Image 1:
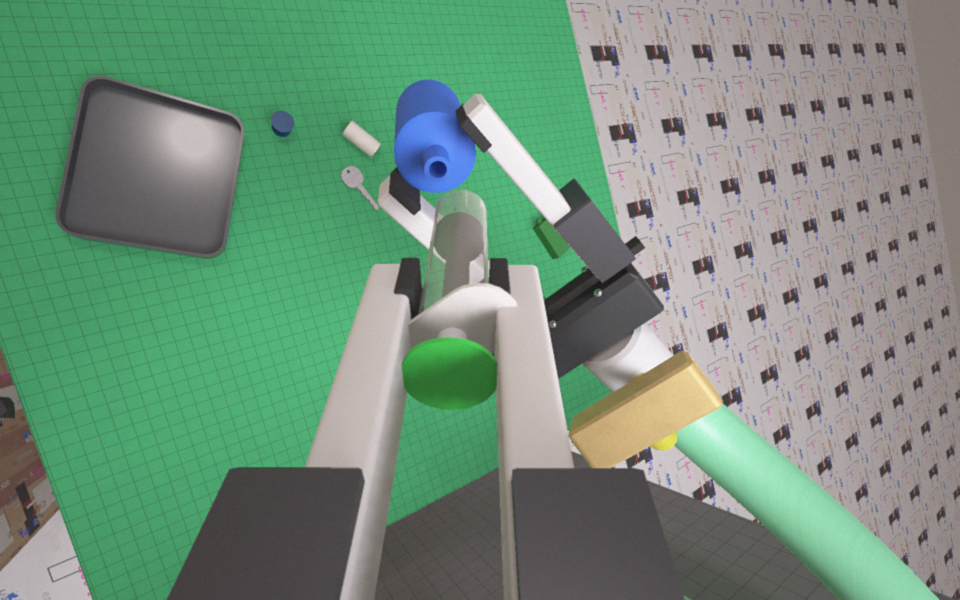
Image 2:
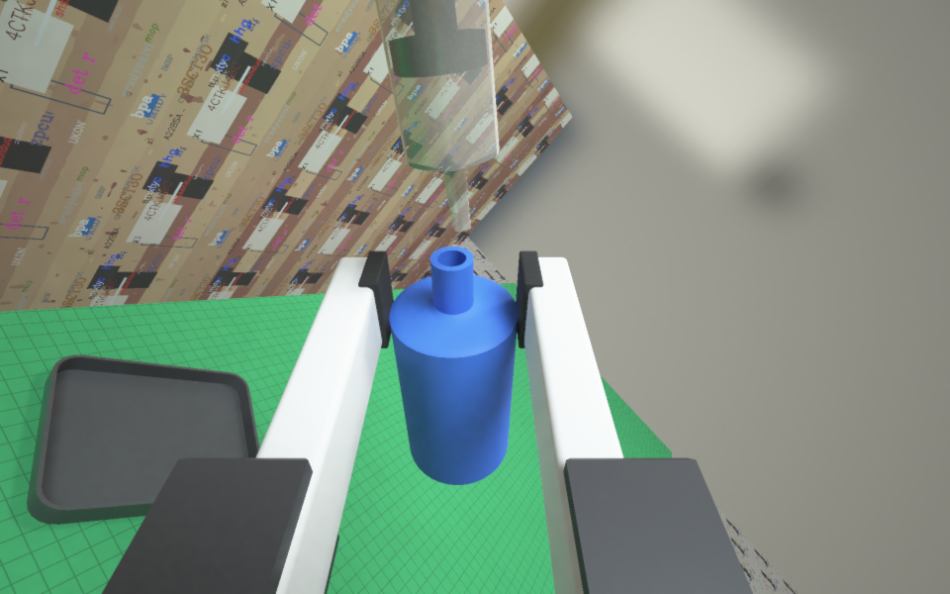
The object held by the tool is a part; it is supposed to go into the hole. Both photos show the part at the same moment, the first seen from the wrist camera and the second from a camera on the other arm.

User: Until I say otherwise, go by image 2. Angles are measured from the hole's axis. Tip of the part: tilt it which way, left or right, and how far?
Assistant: 6° to the left
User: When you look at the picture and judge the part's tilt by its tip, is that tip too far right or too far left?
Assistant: The tip is too far right.
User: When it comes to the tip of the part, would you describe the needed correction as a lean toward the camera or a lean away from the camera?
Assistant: Away
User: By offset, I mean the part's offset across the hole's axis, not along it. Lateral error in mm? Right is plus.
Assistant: 3.0 mm
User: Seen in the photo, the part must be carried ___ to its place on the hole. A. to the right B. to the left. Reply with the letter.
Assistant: B
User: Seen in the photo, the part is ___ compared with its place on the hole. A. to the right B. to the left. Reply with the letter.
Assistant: A
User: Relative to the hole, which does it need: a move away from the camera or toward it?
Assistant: away
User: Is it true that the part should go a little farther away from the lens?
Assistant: Yes
